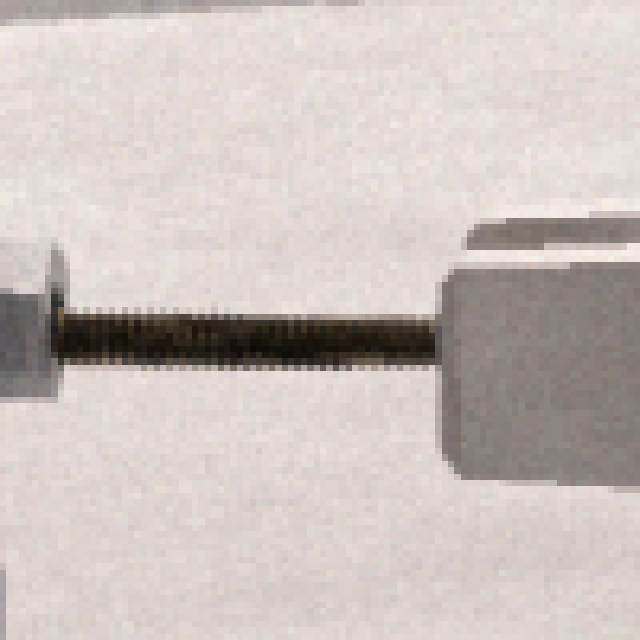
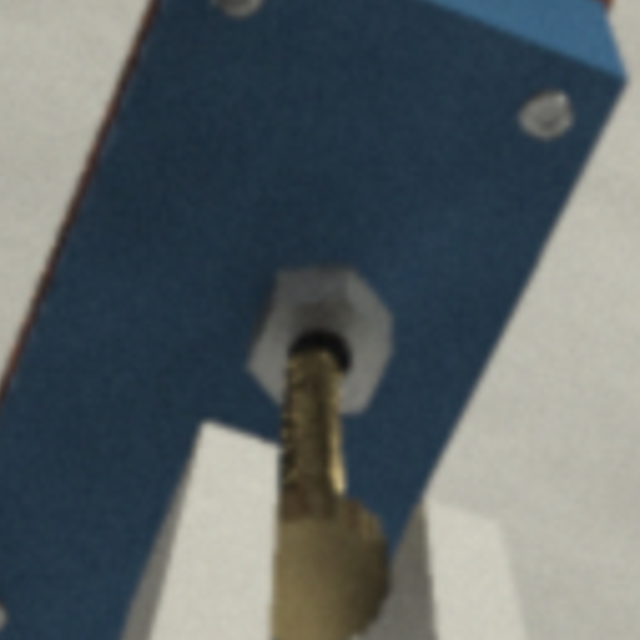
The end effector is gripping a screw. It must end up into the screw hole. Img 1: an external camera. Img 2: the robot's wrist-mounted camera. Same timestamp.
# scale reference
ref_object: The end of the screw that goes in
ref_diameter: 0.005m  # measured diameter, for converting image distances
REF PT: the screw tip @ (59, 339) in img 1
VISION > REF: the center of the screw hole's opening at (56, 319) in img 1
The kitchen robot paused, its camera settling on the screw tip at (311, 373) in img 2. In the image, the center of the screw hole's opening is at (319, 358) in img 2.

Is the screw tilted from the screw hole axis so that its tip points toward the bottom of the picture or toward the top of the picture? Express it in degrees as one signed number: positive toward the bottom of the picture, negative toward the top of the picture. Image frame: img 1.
0

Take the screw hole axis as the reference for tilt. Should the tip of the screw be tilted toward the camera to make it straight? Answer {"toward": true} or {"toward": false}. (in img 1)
{"toward": false}

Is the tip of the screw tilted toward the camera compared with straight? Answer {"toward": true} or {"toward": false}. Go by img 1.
{"toward": true}

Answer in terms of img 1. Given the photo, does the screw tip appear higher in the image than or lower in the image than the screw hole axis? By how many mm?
1.5 mm lower

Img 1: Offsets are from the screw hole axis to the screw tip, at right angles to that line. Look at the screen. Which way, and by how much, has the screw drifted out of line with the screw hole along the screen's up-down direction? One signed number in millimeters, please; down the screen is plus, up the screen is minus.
+1.5 mm
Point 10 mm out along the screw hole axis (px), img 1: (185, 320)
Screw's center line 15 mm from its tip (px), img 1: (252, 341)
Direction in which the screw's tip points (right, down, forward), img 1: [-0.99, -0.02, -0.13]
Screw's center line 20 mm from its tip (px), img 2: (311, 485)
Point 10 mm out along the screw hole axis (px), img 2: (316, 409)
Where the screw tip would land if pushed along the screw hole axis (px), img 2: (311, 372)
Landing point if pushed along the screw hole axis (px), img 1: (56, 339)
